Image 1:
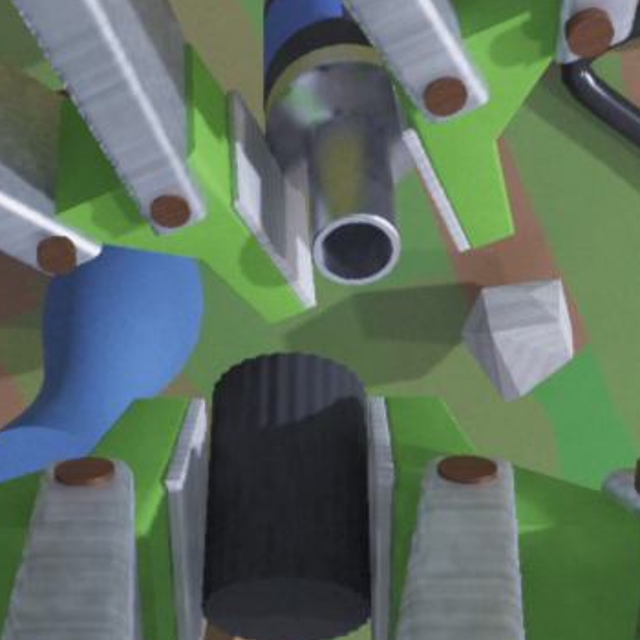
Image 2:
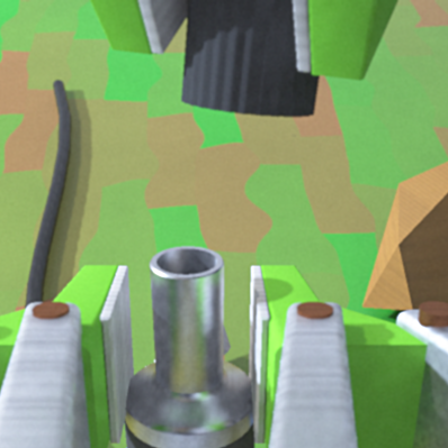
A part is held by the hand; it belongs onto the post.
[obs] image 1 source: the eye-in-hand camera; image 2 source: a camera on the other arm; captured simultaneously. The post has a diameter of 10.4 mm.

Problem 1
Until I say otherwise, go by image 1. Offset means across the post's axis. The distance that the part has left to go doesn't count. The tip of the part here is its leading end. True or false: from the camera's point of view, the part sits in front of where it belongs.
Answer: False
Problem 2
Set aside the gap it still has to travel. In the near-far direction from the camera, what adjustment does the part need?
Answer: Move it nearer the camera.
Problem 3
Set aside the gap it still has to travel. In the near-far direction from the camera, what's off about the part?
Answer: It's too far from the camera.
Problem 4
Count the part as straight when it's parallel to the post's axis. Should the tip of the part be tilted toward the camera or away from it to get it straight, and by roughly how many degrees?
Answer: Away from the camera, 9°
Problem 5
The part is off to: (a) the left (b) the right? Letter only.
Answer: a
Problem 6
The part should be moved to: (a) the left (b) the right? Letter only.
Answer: b
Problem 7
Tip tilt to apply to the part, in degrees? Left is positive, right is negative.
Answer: +2°
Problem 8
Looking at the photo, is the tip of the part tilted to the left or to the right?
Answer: To the right.
